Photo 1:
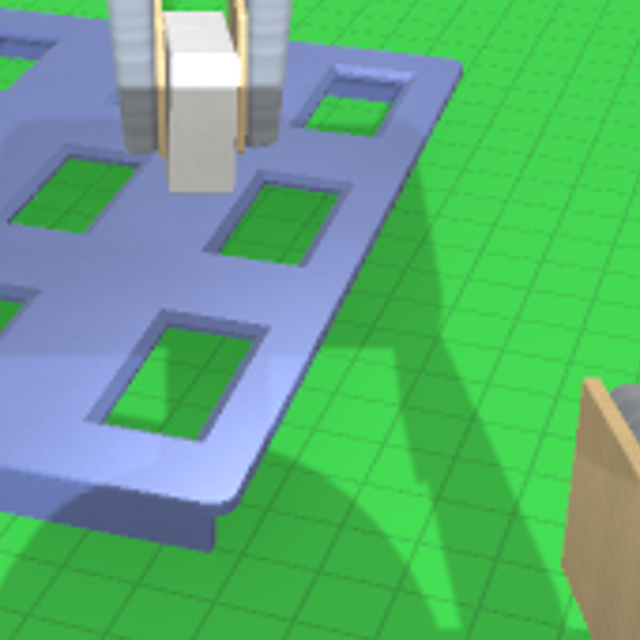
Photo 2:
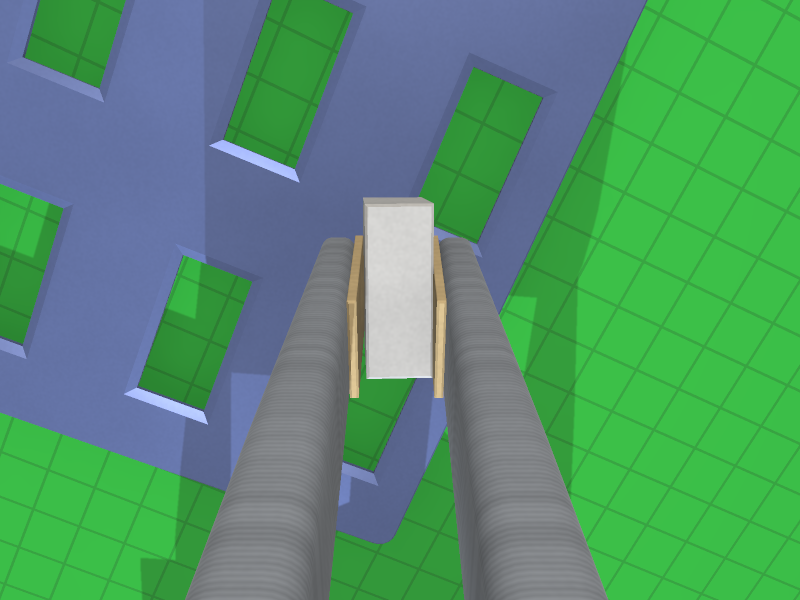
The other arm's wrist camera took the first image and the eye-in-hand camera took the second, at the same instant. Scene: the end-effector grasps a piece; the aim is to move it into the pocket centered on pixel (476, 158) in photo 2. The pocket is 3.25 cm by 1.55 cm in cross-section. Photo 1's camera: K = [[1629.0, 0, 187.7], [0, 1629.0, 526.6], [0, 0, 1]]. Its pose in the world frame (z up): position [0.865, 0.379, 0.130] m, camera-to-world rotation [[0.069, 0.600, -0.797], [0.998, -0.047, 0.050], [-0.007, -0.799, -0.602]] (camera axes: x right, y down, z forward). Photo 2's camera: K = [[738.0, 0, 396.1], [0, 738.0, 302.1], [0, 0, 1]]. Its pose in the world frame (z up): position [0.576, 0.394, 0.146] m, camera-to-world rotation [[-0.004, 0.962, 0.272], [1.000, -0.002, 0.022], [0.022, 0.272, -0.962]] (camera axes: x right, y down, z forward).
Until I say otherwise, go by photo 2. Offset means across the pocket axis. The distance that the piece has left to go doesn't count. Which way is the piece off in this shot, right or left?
It's off to the left.
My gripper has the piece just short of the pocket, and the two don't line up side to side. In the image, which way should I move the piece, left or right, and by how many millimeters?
Right, 17.4 mm
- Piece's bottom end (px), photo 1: [195, 165]
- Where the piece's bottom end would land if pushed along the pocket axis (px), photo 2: [390, 251]
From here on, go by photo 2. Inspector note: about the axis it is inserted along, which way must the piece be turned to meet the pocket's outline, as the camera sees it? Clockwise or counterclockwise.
clockwise
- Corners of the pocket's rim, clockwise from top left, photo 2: [474, 66], [544, 97], [477, 245], [410, 217]
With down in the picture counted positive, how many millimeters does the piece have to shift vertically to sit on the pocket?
-19.1 mm
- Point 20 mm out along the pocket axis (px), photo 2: [490, 168]
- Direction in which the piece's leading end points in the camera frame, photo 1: [-0.02, 0.85, 0.53]
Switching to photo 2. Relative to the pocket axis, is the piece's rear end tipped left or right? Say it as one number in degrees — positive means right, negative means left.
2
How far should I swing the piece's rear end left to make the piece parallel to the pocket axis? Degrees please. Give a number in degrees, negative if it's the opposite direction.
2
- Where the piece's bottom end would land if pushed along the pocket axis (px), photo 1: [195, 268]
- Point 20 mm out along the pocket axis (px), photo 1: [283, 113]
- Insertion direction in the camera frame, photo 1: [0.01, 0.80, 0.60]
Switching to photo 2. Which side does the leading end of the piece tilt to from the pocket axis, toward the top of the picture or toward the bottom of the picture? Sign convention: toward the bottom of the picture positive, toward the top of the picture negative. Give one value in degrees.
5
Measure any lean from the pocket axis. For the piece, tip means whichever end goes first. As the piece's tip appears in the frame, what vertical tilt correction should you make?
Tip tilted up
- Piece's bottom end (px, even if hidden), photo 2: [392, 272]
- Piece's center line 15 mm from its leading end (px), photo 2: [397, 285]
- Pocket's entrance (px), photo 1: [280, 215]
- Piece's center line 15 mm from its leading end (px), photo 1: [197, 77]
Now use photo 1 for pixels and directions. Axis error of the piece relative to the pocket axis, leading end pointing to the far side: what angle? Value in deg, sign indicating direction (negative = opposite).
-5
